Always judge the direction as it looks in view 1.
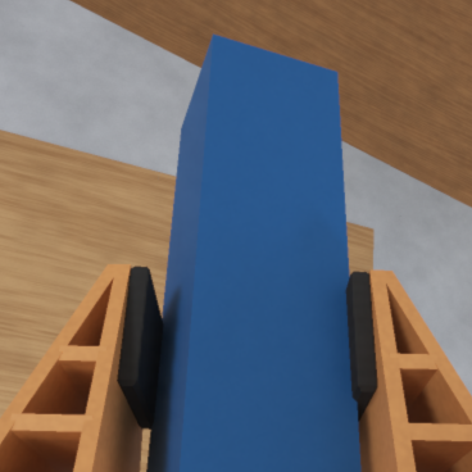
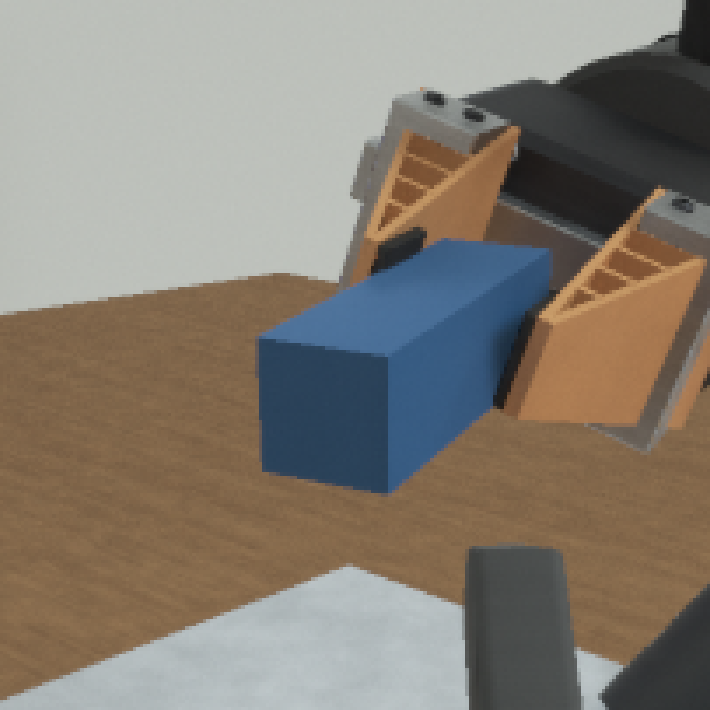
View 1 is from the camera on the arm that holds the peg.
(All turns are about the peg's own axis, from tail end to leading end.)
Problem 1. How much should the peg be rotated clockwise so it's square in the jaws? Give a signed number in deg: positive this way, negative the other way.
-18

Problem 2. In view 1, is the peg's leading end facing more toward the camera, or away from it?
away
